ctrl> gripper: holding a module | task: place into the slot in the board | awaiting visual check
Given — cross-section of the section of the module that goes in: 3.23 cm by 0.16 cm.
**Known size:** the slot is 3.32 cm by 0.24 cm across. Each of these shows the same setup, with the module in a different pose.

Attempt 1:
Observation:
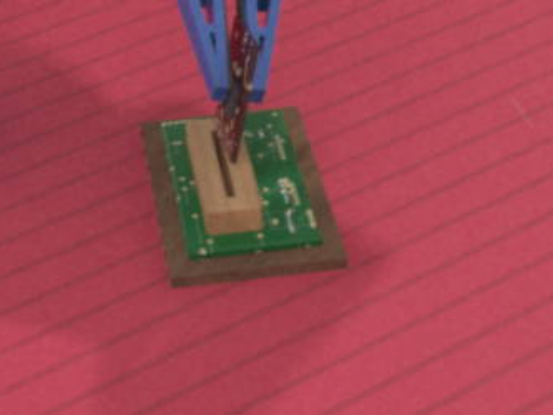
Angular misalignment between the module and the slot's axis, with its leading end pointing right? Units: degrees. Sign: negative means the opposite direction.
-13
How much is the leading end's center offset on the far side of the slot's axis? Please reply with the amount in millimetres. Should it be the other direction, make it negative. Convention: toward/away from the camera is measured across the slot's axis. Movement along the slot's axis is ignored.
-2.0
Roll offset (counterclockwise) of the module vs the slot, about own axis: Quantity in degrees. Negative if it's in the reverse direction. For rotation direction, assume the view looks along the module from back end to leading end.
-1
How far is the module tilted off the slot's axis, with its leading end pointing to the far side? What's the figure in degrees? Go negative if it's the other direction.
-16

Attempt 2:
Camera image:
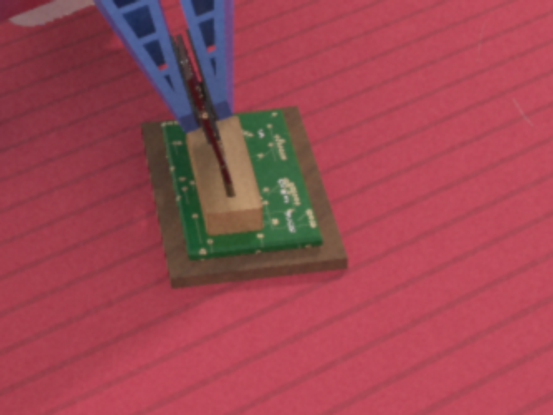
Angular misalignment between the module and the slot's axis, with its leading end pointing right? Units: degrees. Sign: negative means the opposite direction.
17
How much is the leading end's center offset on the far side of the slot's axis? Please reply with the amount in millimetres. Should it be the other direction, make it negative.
-2.3
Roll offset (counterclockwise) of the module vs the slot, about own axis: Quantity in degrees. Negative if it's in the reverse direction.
0
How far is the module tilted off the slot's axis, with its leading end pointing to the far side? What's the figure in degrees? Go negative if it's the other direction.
-7

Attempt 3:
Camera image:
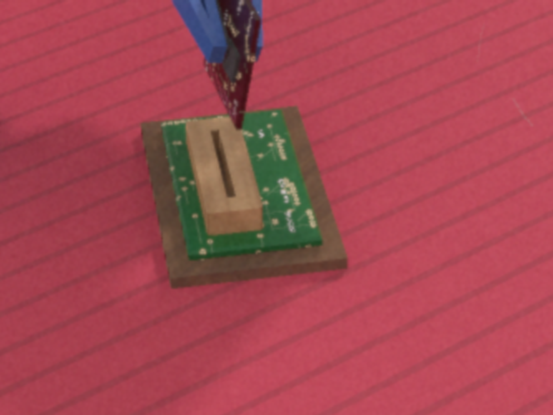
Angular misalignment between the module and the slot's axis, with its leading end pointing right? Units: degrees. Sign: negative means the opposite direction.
-10
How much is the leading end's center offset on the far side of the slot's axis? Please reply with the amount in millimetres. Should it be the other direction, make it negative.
-3.6
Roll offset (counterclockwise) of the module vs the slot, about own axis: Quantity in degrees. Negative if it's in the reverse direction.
8
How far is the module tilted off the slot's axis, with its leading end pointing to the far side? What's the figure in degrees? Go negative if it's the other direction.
-1

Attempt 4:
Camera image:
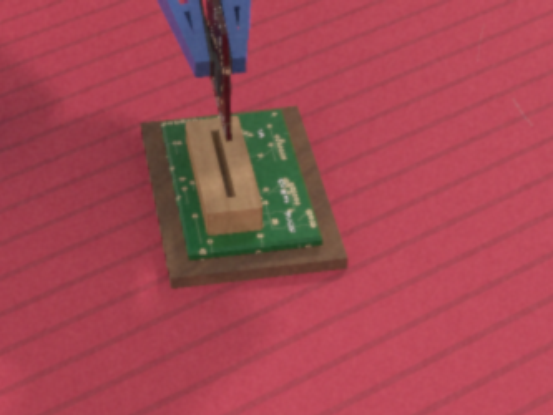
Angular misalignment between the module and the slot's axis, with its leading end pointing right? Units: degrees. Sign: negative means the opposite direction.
0
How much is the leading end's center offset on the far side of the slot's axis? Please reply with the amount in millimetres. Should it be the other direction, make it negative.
0.0
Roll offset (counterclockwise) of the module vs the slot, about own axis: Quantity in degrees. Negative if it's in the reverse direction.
0
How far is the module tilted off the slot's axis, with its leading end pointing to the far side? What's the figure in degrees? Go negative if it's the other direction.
0

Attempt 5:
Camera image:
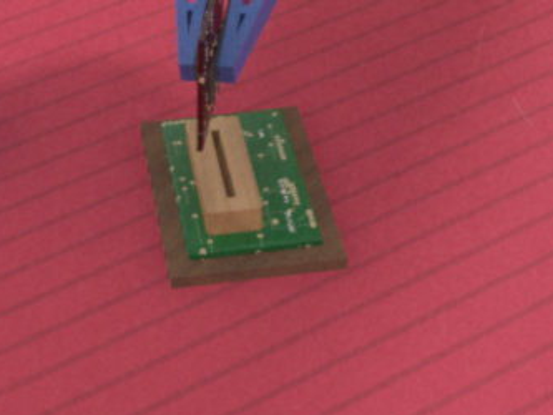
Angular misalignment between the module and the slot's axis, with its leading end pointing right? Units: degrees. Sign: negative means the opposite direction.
-3
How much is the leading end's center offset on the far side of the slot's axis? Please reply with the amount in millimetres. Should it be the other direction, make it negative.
-17.8
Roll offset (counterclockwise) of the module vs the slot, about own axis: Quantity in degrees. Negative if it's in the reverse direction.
-16
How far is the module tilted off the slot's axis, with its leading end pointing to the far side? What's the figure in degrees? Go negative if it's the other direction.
2

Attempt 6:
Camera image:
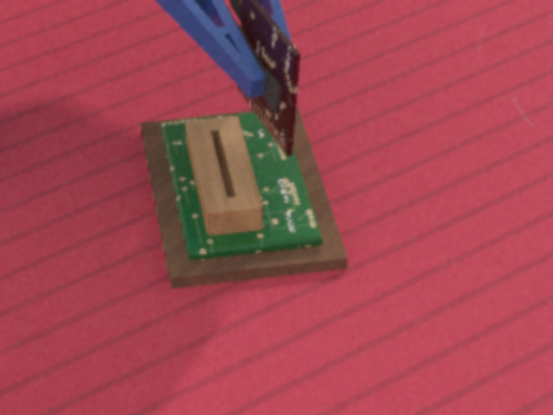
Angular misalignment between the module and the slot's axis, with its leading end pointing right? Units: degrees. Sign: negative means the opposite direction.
-4
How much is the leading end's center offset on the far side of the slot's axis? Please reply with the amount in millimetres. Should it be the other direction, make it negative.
-1.2
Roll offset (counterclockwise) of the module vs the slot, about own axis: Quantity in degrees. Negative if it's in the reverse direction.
15
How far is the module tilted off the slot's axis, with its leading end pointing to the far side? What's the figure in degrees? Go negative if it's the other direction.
4

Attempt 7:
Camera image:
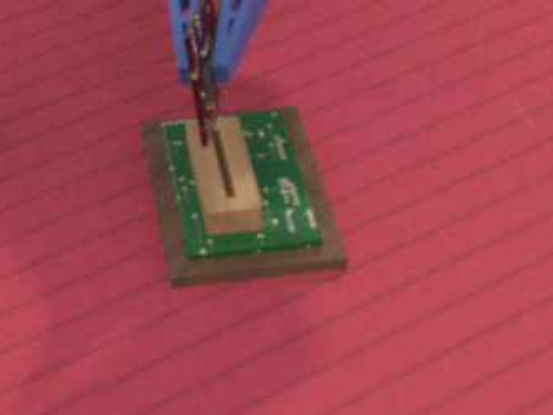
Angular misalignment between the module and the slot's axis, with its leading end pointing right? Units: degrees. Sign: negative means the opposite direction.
6
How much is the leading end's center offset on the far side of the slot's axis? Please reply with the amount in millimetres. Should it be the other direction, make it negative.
6.9
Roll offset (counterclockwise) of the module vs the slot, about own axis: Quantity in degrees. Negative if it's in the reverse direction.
-17
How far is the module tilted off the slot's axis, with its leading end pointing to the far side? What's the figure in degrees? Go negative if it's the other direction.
-6
